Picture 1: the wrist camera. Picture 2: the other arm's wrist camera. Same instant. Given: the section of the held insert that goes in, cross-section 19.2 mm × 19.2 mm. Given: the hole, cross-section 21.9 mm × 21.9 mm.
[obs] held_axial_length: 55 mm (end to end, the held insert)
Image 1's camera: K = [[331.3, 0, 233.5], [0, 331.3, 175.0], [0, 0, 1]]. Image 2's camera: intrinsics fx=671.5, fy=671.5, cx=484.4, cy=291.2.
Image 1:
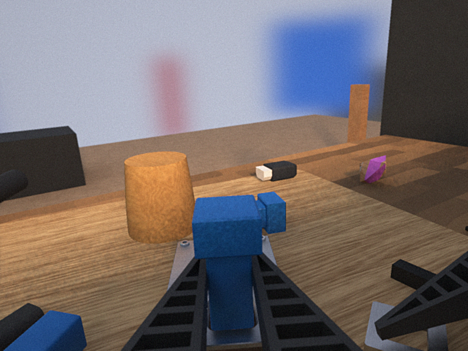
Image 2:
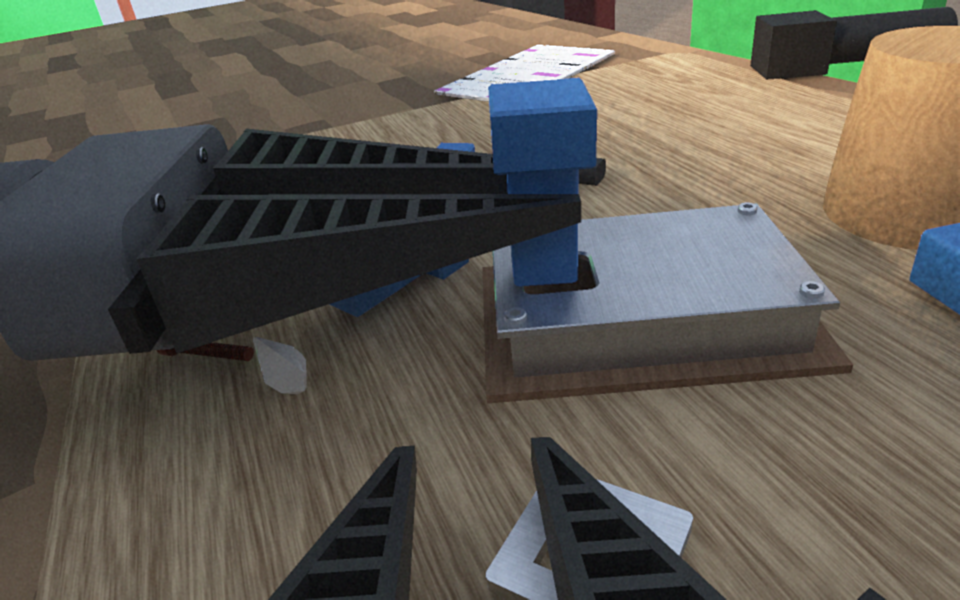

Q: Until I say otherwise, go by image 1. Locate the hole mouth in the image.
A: (231, 311)
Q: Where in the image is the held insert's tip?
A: (231, 315)
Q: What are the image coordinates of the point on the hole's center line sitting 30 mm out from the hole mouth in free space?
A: (228, 256)
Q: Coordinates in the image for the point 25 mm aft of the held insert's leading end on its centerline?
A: (229, 268)
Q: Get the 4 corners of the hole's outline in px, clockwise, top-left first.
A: (209, 298), (252, 295), (257, 326), (208, 330)
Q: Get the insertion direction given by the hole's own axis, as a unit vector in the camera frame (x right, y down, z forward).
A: [0.04, 0.95, 0.30]
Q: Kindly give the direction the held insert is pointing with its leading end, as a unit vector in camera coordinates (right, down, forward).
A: [0.05, 0.96, 0.27]
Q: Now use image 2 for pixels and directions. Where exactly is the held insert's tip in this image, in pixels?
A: (543, 269)
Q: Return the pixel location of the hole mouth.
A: (557, 271)
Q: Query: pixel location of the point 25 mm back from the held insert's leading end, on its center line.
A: (541, 195)
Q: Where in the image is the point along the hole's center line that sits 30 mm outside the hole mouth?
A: (553, 182)
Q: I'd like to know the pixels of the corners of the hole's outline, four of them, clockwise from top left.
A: (520, 257), (587, 251), (598, 287), (524, 294)
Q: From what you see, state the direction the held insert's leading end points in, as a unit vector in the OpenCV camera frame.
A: [0.07, 0.84, 0.54]
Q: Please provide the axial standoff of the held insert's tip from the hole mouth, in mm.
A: 1 mm
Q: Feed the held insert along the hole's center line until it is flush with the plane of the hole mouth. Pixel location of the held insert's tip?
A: (543, 272)
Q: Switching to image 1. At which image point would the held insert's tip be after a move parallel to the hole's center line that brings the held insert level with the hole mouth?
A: (232, 317)
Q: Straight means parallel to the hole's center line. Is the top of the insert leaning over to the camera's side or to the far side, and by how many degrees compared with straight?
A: To the far side, 2 degrees.
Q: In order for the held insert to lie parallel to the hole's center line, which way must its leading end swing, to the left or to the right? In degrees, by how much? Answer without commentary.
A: 0°
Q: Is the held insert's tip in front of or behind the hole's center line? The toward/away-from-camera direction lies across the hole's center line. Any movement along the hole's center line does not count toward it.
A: in front
